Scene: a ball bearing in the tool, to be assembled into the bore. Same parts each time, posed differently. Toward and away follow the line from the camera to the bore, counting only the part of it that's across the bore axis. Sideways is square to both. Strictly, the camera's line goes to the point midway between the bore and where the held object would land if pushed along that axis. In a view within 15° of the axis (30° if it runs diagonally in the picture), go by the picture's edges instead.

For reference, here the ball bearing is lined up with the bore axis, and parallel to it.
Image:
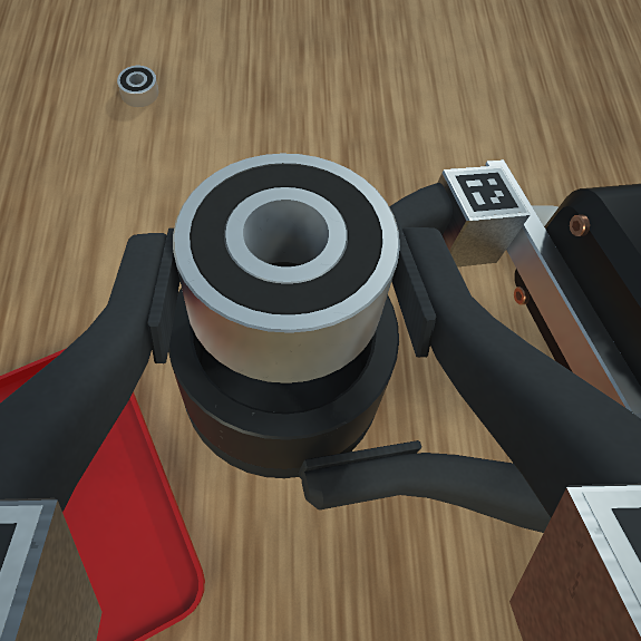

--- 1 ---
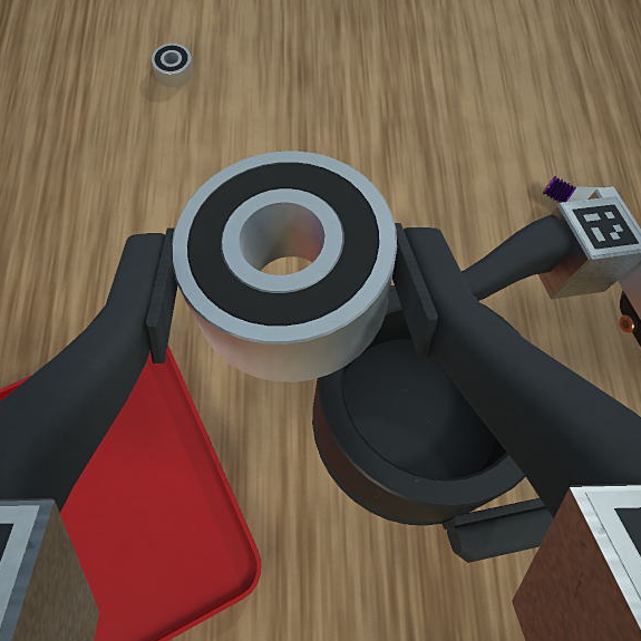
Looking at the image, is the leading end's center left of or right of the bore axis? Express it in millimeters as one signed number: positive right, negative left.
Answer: -28.9
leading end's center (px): (289, 288)
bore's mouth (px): (432, 385)
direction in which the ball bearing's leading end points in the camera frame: [0.11, 0.48, 0.87]
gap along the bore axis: 18.6 mm

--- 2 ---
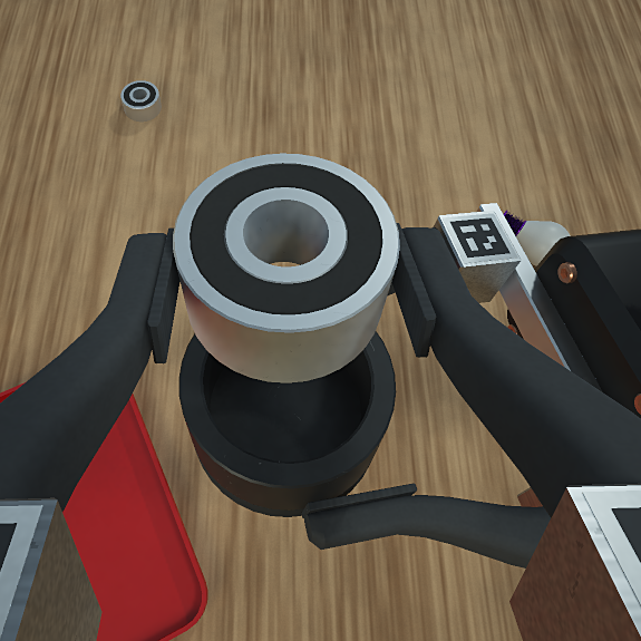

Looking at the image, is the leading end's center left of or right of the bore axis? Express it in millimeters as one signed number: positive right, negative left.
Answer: -1.3
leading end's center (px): (283, 292)
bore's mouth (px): (287, 375)
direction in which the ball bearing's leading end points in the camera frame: [0.01, 0.57, 0.82]
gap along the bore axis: 23.5 mm

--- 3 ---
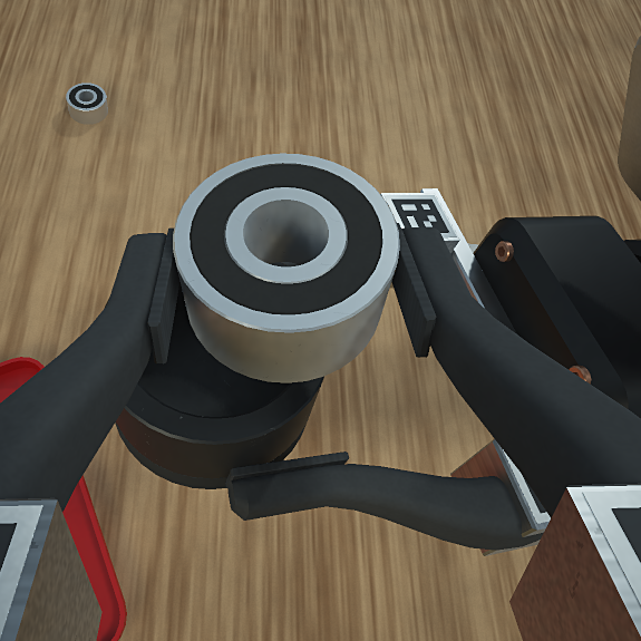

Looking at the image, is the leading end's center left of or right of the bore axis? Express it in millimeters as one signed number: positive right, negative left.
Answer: 10.9
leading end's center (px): (283, 292)
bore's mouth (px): (216, 330)
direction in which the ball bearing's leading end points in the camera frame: [0.01, 0.57, 0.82]
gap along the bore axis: 12.7 mm

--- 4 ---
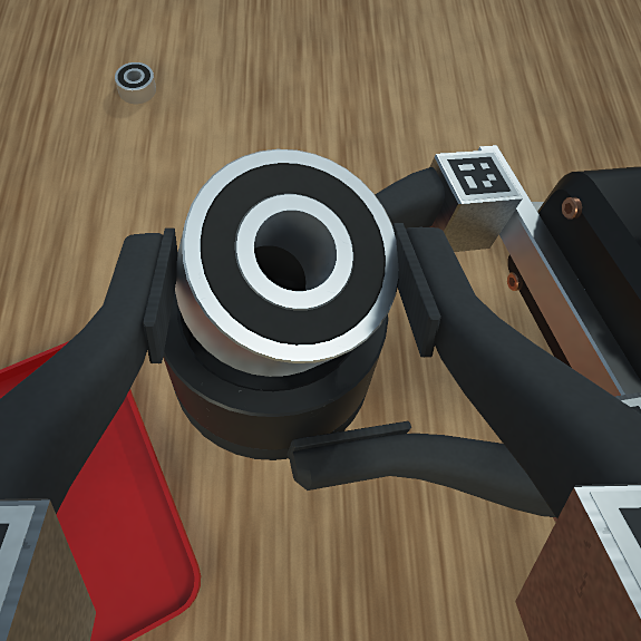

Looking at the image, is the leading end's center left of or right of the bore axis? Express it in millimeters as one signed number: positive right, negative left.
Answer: 0.0
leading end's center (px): (270, 279)
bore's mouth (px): (270, 303)
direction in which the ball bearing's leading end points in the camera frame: [-0.22, 0.28, 0.93]
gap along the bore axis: 7.8 mm
